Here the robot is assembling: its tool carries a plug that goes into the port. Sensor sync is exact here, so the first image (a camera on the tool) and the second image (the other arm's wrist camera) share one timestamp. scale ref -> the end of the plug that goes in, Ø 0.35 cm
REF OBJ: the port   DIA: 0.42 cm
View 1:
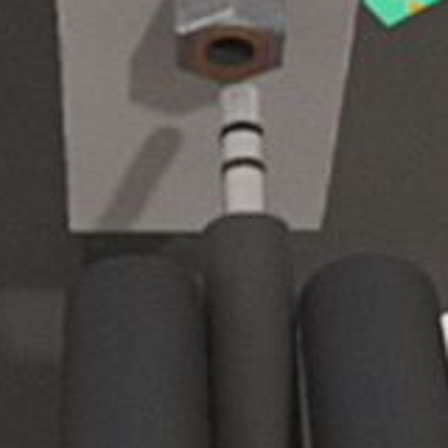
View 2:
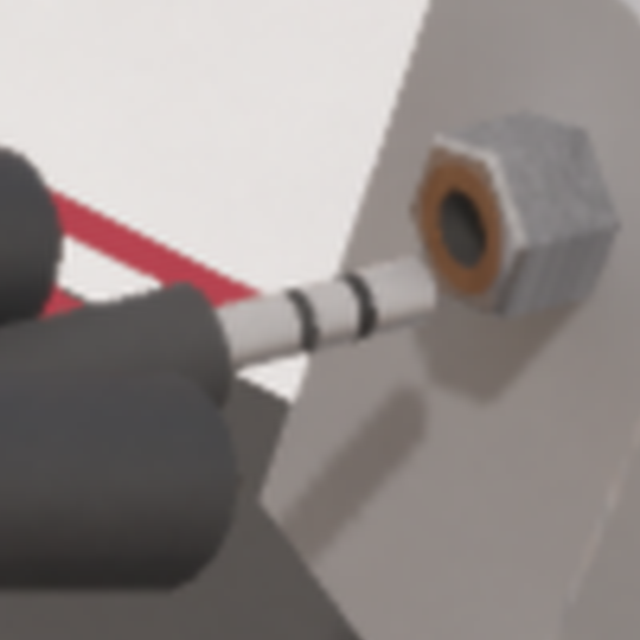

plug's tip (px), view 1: (239, 91)
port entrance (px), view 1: (229, 51)
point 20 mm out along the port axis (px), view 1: (238, 259)
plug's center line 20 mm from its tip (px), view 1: (249, 301)
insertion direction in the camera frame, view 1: [0.01, -0.84, 0.55]
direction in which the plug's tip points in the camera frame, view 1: [0.01, -0.84, 0.55]
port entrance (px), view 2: (462, 228)
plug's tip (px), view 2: (425, 288)
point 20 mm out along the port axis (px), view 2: (129, 314)
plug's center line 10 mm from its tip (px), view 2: (260, 330)
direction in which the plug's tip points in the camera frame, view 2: [0.92, -0.24, 0.30]
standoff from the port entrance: 2 mm
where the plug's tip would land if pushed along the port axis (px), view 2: (457, 279)
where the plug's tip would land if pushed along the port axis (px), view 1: (239, 72)
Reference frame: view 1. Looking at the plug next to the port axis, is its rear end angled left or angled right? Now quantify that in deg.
0°
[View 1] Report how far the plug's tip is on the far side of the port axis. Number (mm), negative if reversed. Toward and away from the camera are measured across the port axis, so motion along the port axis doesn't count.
3
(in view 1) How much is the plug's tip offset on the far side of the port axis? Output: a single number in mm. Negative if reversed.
3
